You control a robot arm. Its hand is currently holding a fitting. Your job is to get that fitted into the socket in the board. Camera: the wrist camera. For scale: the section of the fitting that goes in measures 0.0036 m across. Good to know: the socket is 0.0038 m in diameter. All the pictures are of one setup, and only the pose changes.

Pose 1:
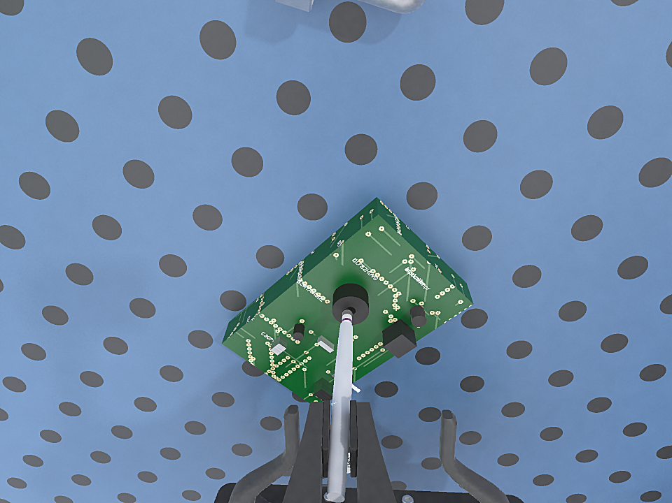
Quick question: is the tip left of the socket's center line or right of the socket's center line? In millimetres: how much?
left, 1.1 mm
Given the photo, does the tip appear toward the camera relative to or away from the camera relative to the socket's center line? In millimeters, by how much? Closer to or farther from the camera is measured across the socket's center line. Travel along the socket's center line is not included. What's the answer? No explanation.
0.0 mm

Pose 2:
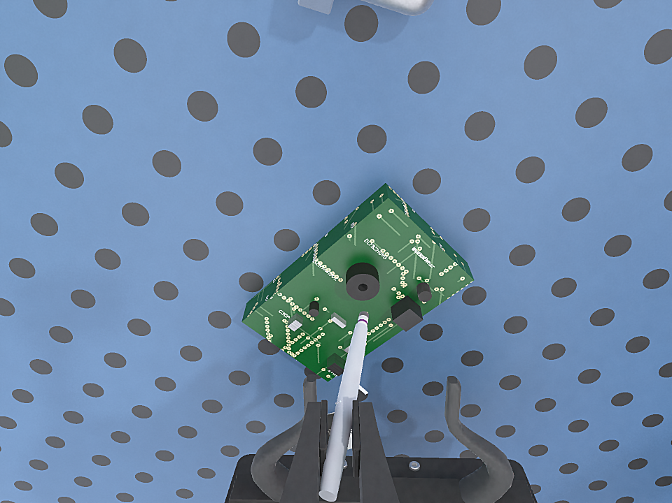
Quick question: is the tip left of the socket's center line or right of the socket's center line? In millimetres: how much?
left, 0.1 mm
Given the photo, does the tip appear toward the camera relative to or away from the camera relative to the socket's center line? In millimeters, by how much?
toward, 2.5 mm

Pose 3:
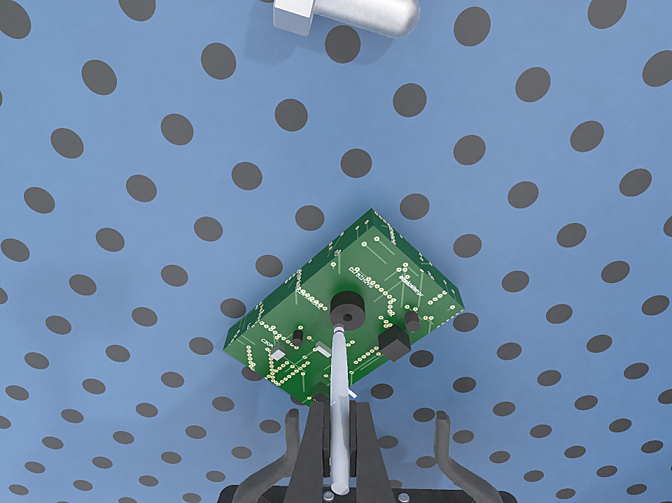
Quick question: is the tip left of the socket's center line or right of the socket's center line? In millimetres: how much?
left, 3.2 mm
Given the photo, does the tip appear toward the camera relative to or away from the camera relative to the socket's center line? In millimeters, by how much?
toward, 0.6 mm

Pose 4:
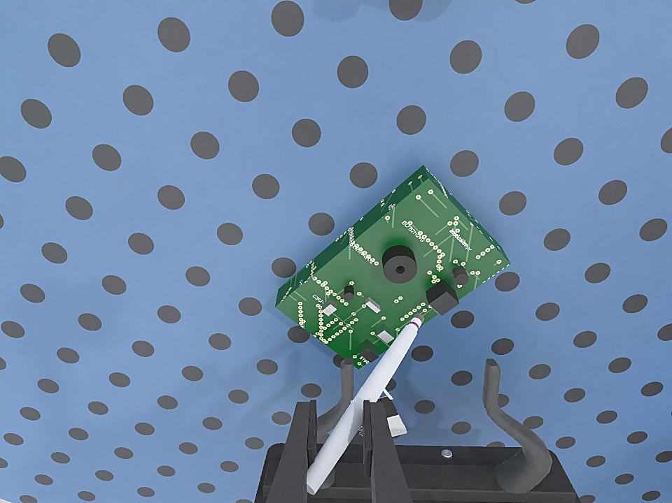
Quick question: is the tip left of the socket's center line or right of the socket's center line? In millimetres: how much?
right, 3.4 mm
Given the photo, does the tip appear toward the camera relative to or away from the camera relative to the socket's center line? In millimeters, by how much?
away, 1.3 mm

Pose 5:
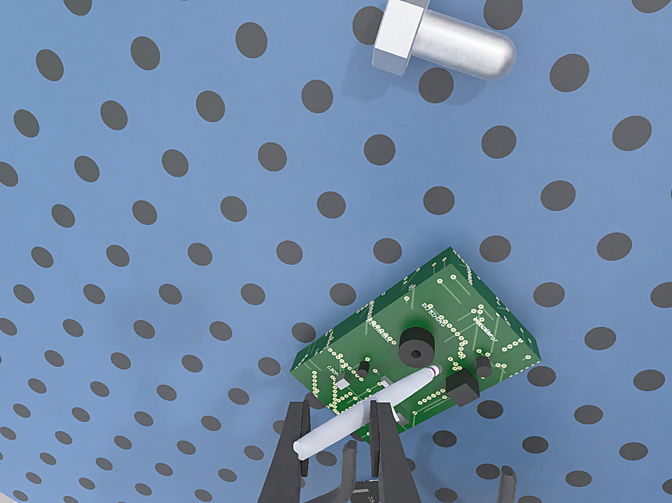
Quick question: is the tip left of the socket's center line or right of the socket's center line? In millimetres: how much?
right, 7.8 mm
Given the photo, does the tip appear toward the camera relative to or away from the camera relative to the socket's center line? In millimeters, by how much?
toward, 1.8 mm

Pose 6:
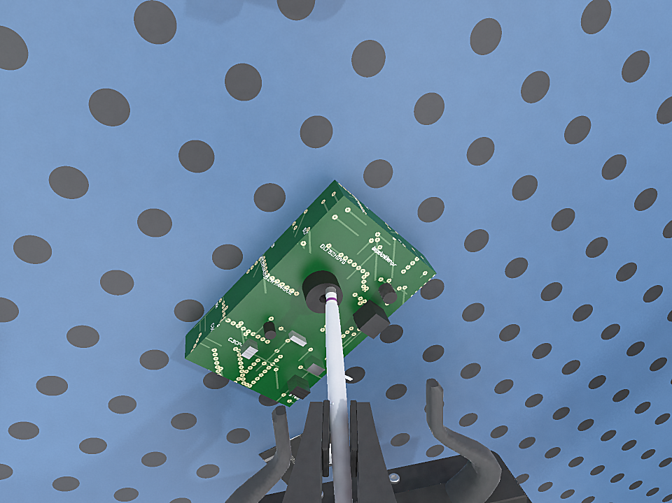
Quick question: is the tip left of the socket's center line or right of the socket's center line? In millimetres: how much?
right, 3.1 mm
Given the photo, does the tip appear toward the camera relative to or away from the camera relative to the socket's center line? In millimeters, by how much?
toward, 4.8 mm

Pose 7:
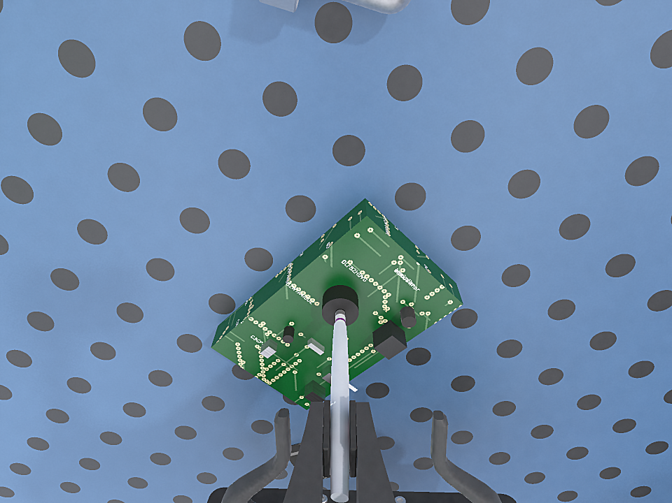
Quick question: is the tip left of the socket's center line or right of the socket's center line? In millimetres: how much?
0.0 mm
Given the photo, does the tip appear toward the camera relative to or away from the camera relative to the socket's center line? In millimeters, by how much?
0.0 mm

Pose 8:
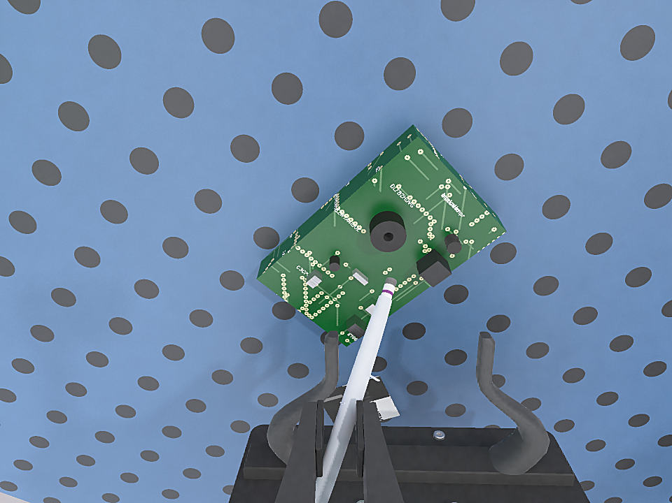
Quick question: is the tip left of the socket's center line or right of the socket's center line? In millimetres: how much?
left, 1.2 mm
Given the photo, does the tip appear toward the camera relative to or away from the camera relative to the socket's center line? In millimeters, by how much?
away, 0.4 mm
